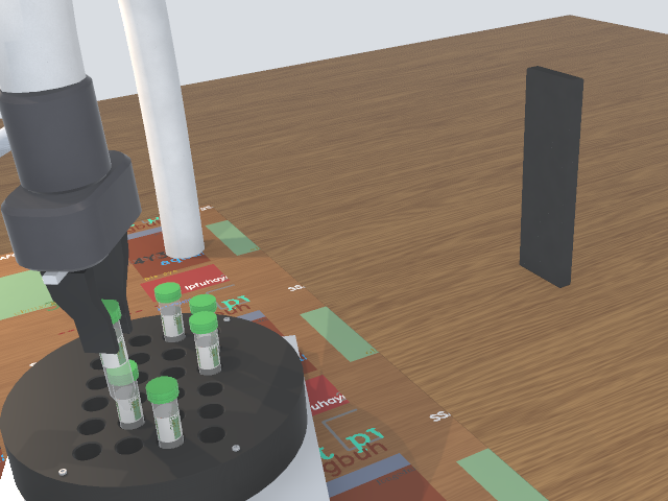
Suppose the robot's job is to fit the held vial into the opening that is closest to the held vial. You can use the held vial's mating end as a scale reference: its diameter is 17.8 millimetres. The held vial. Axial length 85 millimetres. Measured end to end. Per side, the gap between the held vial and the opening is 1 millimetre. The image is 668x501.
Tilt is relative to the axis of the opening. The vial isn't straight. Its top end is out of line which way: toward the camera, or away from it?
toward

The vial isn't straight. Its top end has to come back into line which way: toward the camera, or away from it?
away

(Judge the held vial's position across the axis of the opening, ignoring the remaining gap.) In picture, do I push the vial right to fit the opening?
No

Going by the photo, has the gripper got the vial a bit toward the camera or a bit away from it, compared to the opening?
A bit toward the camera, 2.2 mm.

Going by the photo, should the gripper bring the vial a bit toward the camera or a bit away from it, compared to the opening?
A bit away from the camera, 2.2 mm.

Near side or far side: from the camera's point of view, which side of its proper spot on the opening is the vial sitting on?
Near side

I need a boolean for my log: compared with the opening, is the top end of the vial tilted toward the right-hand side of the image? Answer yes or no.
no
